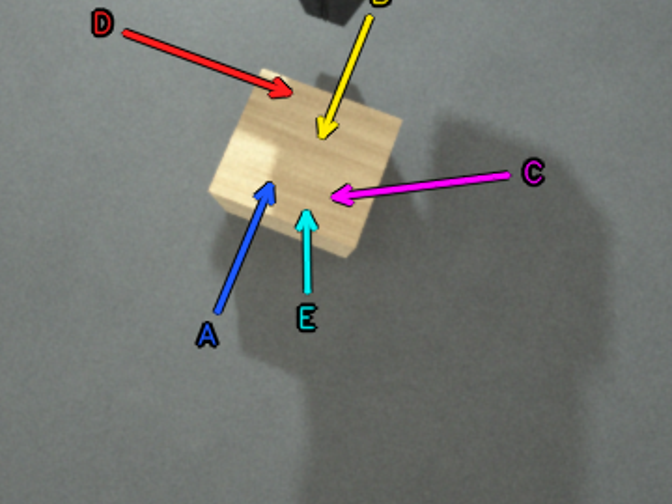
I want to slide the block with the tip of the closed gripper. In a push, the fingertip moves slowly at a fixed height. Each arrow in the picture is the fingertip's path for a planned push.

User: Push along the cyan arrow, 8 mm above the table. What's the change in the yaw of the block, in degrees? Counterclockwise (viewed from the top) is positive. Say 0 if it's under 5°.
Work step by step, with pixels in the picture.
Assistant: The push goes from (307, 291) to (306, 213).
In the picture, it goes mostly up.
The center of mass is at (306, 169). Projected to the push's height, it's at (306, 175).
The push's line passes through the center of mass.
Pushing up, through the center of mass, slides it with almost no turn.
Answer: 0
